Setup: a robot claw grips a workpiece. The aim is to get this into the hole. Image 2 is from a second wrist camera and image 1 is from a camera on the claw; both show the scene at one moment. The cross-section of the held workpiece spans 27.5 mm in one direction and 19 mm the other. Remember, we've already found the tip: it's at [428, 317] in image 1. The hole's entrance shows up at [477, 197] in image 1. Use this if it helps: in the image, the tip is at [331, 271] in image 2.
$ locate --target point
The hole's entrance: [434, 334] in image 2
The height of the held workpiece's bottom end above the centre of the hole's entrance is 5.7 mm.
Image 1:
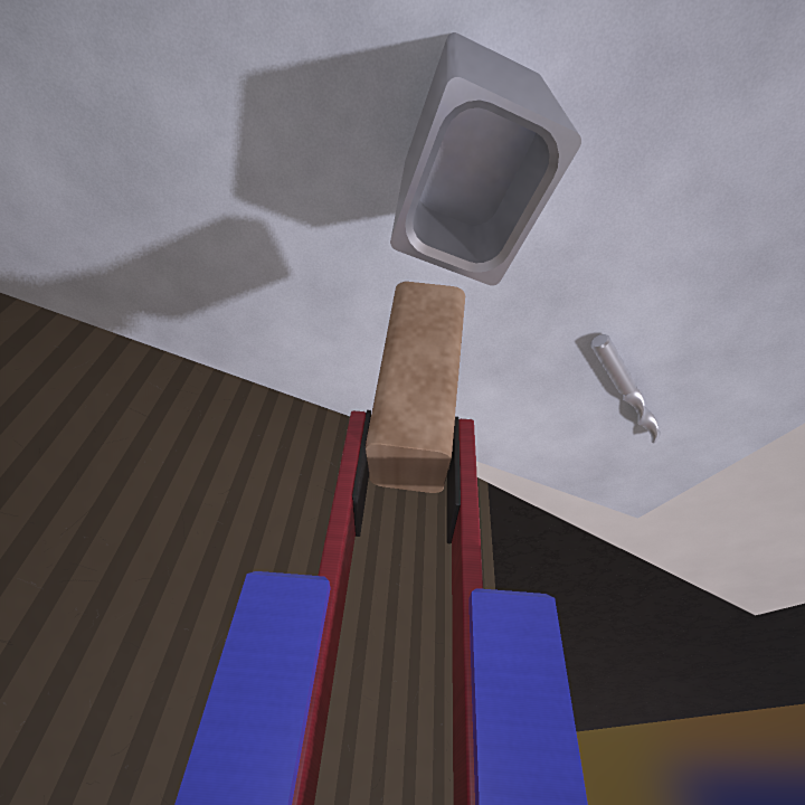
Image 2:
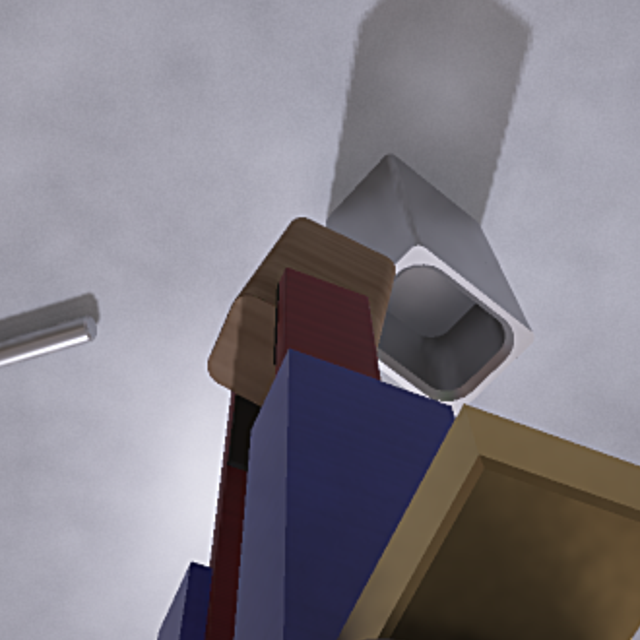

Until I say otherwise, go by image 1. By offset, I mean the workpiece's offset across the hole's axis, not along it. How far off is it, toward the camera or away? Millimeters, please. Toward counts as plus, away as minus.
-30.9 mm

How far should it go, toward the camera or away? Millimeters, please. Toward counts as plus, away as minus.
+30.9 mm

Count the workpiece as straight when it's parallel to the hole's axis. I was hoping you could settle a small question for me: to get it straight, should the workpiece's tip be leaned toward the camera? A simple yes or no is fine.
No

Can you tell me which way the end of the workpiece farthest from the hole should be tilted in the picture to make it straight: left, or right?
Right

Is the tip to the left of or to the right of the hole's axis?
Left

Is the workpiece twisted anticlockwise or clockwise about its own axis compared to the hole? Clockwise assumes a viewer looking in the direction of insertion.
Anticlockwise

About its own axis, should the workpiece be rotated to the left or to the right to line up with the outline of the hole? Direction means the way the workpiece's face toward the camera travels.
Right
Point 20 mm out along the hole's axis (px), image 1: [481, 235]
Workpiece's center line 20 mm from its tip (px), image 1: [420, 375]
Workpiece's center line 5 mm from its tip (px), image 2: [328, 279]
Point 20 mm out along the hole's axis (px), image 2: [449, 386]
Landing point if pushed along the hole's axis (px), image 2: [330, 259]
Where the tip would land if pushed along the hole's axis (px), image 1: [428, 306]

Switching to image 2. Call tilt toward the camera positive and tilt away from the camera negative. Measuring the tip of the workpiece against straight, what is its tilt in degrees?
-11°
